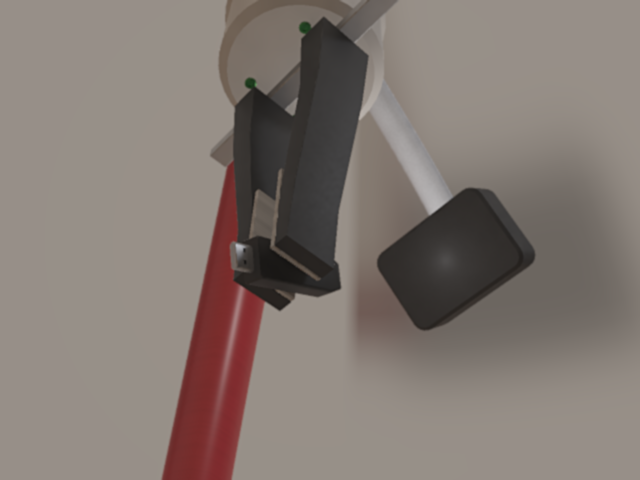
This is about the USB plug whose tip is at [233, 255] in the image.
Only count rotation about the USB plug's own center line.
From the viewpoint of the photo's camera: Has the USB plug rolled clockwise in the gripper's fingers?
yes
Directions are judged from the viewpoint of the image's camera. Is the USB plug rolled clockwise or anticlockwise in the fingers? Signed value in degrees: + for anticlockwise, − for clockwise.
-17.4
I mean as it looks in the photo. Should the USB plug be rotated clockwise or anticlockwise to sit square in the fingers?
anticlockwise
